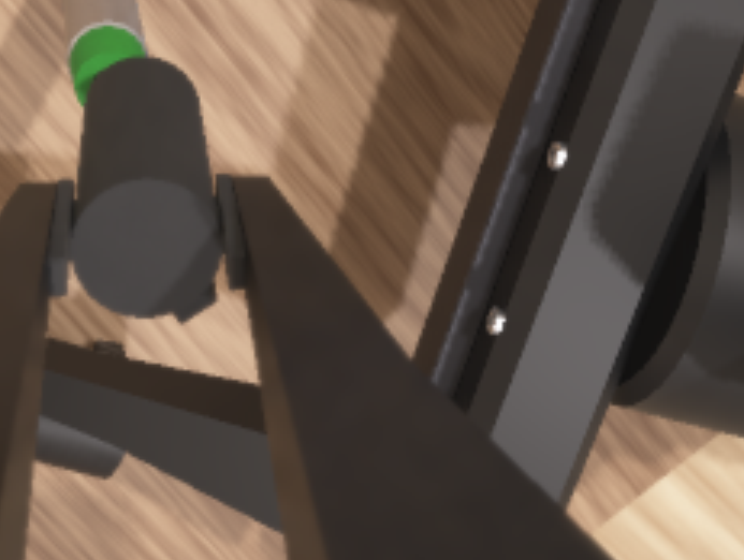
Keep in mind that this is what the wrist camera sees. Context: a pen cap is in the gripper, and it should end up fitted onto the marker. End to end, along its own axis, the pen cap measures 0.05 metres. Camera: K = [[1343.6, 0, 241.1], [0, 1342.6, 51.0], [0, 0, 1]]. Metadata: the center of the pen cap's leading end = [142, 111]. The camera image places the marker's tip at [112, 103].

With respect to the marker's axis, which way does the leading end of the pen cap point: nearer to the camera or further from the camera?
Further
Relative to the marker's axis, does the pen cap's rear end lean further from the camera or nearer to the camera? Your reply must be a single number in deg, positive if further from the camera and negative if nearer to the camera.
-4
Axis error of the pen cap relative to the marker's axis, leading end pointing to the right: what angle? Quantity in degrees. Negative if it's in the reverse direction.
3
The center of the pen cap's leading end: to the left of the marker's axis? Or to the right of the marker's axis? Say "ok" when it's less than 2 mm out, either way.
Right
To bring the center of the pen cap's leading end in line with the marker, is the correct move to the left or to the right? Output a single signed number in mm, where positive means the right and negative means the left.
-4.3
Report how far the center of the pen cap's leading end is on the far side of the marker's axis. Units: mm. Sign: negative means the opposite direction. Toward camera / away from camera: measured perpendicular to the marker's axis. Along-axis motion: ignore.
0.5
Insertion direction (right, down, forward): [-0.14, -0.34, 0.93]
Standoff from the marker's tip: 3.6 mm
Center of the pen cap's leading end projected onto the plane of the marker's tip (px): [140, 102]
